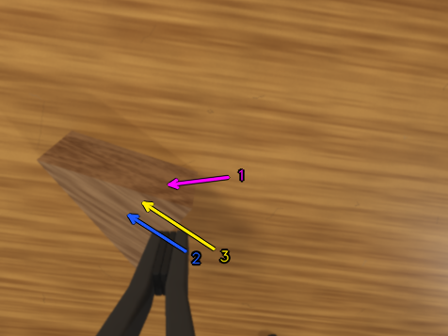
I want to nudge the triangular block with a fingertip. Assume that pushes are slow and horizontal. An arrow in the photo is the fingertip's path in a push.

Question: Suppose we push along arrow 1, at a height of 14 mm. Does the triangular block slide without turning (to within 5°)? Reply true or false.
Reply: true
